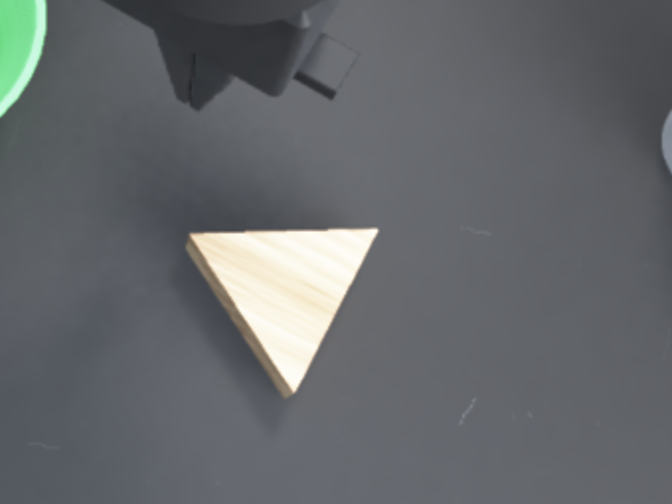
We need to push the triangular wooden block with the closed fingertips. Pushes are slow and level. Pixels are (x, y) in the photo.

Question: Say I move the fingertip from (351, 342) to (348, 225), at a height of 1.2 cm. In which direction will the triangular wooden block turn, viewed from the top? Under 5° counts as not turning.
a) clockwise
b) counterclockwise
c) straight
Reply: b
